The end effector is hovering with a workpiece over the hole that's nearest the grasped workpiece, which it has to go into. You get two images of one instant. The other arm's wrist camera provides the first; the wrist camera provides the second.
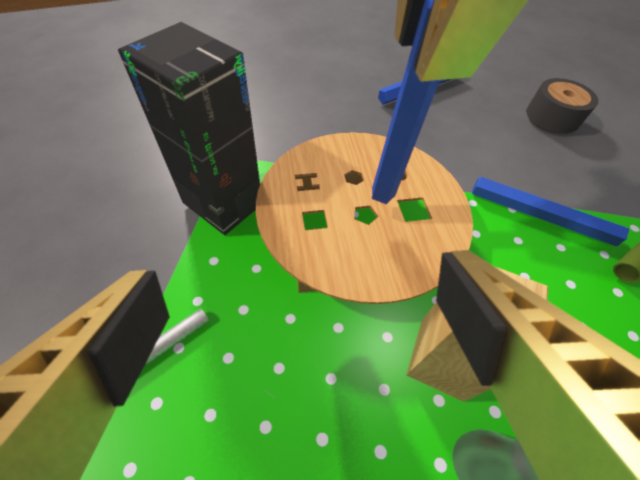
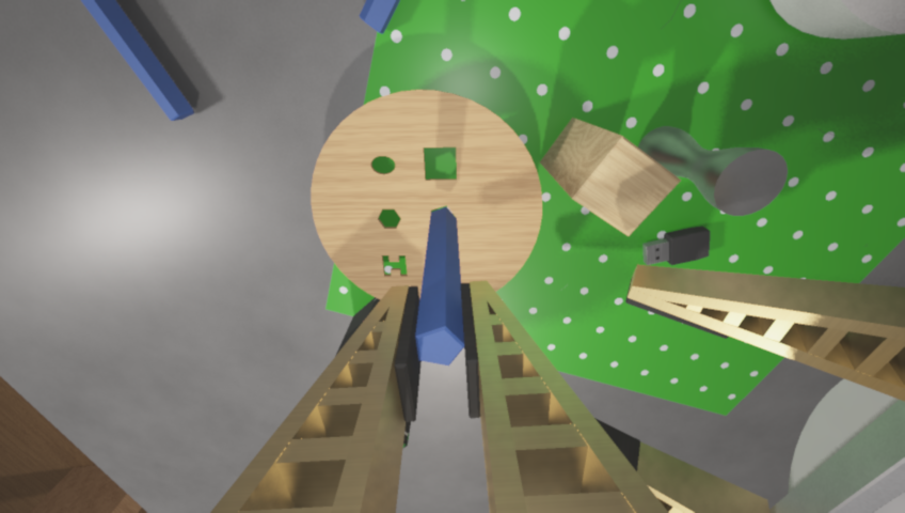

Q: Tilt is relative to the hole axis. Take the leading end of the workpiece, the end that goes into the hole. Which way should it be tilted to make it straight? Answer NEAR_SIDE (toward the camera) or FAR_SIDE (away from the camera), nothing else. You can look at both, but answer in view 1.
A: NEAR_SIDE
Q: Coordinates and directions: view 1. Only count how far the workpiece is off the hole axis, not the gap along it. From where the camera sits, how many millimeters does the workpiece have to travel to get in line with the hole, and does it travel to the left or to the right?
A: 5 mm, to the left
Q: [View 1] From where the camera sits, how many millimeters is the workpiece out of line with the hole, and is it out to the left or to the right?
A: 5 mm, to the right
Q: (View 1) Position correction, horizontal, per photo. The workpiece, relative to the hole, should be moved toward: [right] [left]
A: Left
